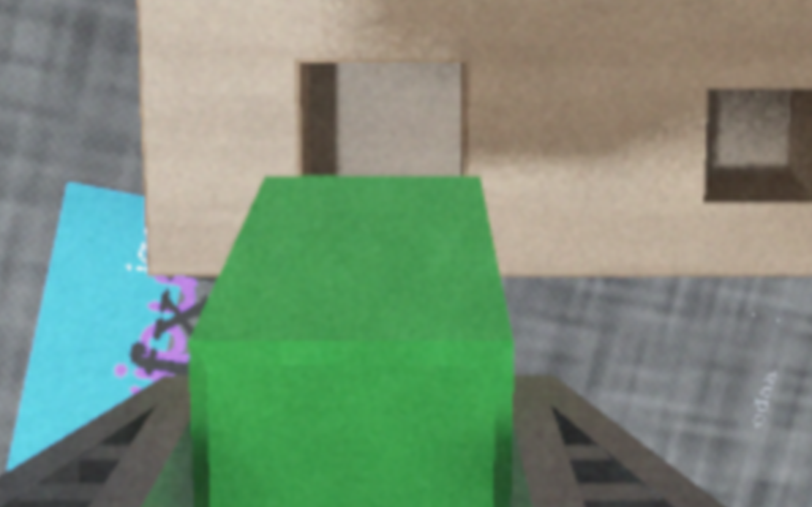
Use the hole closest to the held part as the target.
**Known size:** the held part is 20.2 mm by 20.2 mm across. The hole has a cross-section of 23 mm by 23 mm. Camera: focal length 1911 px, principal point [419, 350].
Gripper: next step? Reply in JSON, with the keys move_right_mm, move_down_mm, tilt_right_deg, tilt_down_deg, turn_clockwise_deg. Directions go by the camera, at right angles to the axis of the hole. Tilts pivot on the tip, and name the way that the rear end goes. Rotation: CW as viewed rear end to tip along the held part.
{"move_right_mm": -0.8, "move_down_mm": 0.8, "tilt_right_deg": 0, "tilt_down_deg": 0, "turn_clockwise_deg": 0}
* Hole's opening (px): [382, 146]
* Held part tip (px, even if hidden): [373, 277]
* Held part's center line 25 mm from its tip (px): [367, 343]
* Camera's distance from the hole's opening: 27.1 cm
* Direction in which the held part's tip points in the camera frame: [0.00, -0.25, 0.97]
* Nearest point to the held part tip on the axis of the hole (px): [364, 285]
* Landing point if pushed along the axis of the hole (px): [388, 140]
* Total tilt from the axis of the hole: 0°
